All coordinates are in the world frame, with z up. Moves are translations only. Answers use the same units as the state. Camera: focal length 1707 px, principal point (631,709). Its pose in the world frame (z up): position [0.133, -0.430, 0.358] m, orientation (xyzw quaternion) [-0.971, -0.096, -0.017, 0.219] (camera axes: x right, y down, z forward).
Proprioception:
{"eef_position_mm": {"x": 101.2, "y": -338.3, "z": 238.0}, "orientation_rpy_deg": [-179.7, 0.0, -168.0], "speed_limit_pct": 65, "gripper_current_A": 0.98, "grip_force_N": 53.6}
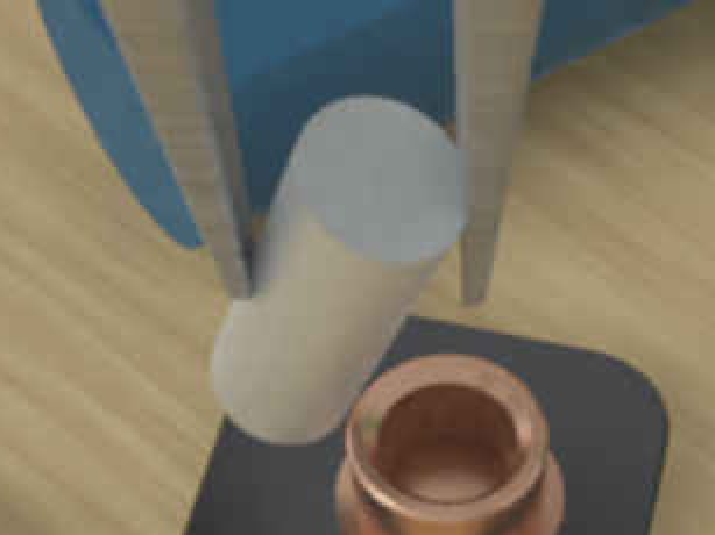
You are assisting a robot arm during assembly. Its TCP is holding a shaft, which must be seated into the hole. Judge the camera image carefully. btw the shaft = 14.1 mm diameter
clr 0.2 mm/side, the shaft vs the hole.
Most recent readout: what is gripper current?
0.98 A
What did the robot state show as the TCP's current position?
{"x": 101.2, "y": -338.3, "z": 238.0}
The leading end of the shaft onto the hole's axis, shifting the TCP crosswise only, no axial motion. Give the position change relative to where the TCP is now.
{"x": 16.4, "y": 0.5, "z": 0.0}
